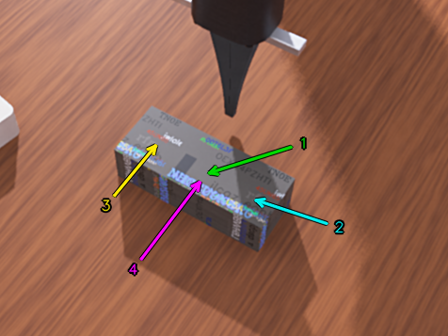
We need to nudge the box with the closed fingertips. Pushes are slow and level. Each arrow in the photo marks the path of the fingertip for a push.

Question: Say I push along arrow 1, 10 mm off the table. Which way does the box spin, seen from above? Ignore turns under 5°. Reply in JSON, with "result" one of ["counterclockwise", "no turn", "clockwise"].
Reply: {"result": "no turn"}
